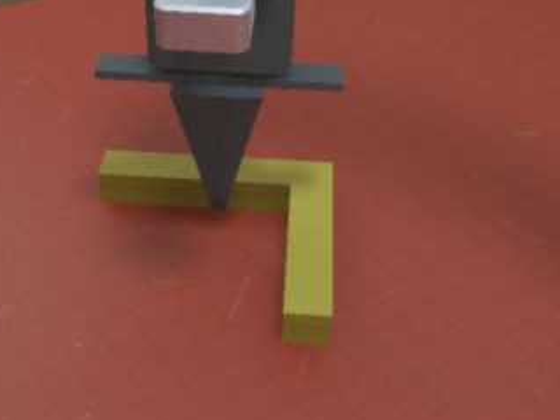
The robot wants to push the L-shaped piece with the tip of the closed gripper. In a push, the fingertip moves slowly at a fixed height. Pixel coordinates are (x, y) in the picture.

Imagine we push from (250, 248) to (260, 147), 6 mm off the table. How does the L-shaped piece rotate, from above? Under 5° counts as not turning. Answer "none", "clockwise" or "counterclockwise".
none
